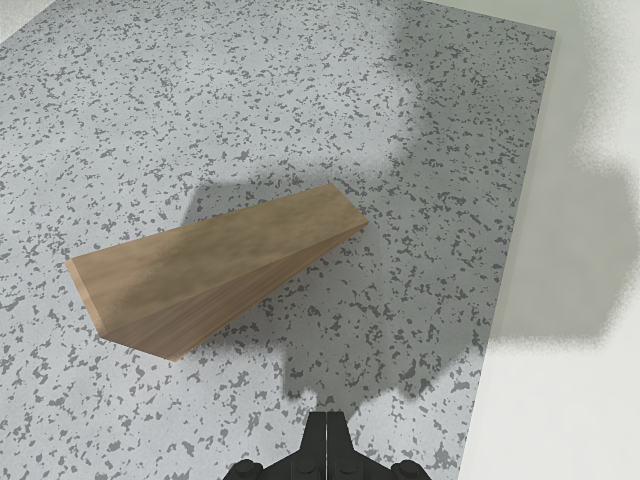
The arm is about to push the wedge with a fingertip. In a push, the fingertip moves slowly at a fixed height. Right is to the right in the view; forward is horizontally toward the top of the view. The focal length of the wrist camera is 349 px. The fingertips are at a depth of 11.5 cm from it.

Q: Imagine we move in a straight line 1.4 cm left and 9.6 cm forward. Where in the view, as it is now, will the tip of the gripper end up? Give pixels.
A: [293, 185]

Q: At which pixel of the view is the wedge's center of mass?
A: [223, 269]

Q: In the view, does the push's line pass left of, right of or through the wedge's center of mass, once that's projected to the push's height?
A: Right of it

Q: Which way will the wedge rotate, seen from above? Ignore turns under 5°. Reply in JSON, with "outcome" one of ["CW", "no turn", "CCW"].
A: {"outcome": "CCW"}
